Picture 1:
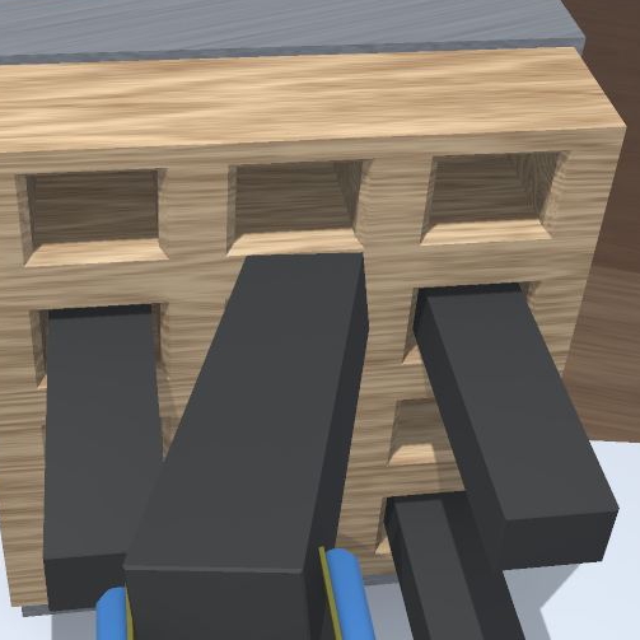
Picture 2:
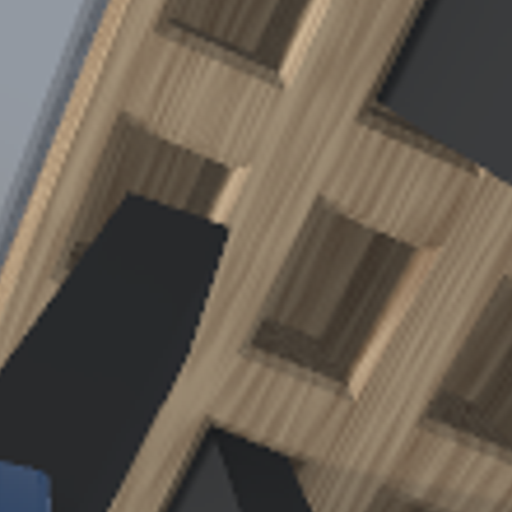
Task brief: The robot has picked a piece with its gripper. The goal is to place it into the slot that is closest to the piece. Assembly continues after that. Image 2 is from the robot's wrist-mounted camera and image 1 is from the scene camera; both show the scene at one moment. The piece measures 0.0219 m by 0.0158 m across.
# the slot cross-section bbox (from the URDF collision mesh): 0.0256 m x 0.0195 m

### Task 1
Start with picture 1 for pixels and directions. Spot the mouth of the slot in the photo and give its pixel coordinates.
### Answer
[298, 208]

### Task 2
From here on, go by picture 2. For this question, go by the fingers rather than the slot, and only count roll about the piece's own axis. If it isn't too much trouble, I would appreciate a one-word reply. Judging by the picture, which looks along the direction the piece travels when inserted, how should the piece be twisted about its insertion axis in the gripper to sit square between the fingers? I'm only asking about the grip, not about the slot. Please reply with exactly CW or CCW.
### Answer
CCW

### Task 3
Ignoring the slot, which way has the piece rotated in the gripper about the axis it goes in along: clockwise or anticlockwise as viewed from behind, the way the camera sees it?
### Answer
clockwise

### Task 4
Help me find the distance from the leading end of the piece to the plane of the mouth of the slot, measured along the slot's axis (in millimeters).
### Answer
24.7 mm

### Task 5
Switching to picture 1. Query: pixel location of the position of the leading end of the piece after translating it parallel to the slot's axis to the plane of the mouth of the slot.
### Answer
[289, 211]

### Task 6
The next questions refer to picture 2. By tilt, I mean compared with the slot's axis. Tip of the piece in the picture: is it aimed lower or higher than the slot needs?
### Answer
higher

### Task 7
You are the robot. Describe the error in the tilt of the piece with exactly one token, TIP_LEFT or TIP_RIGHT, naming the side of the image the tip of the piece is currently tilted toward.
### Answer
TIP_RIGHT

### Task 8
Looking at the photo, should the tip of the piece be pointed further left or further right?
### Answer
It should be pointed further left.

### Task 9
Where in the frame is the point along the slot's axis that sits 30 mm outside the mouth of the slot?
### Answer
[165, 271]

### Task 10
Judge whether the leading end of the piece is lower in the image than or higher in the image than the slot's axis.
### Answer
Lower

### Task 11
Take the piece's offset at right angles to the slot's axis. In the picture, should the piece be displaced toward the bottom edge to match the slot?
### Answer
No

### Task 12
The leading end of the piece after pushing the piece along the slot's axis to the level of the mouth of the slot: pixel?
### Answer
[146, 235]

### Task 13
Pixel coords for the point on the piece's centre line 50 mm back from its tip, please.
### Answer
[55, 448]

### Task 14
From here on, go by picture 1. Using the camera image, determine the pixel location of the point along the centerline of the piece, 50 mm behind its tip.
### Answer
[267, 442]

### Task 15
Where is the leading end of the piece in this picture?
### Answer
[308, 291]

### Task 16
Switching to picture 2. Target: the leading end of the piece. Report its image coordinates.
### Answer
[160, 275]

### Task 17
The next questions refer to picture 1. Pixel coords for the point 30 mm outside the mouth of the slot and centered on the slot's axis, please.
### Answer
[323, 307]

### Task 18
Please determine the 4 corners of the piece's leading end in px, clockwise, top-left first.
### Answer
[246, 254], [363, 251], [369, 327], [255, 329]

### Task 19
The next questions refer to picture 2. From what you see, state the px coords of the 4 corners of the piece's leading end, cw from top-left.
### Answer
[129, 190], [232, 226], [189, 354], [94, 320]

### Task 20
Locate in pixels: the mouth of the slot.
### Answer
[148, 223]

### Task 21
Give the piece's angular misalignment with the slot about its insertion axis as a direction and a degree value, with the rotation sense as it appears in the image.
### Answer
anticlockwise 8.3 deg

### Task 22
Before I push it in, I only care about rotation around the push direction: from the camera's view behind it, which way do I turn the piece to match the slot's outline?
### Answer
Clockwise

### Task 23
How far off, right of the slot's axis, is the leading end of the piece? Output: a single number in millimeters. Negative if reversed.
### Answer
-0.2

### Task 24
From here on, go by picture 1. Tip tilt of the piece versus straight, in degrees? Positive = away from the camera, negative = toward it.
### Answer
+18.0°
